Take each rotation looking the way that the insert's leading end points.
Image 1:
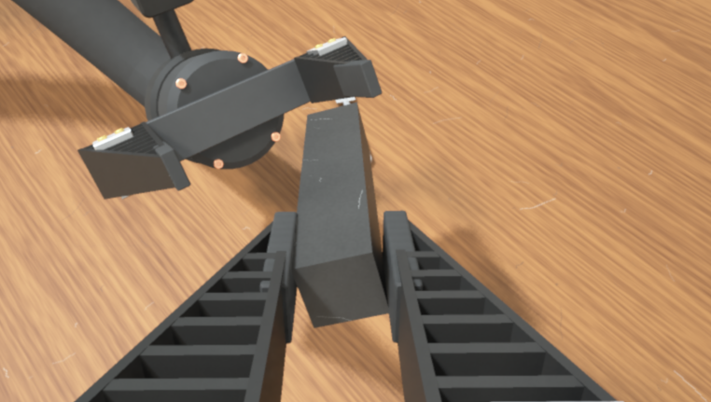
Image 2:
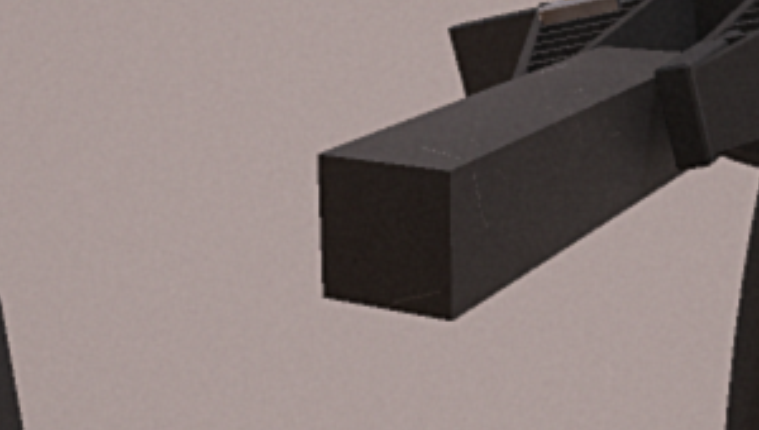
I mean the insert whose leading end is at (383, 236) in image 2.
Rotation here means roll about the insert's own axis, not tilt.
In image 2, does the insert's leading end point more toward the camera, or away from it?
Toward

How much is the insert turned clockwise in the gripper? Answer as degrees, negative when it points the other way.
-14.1
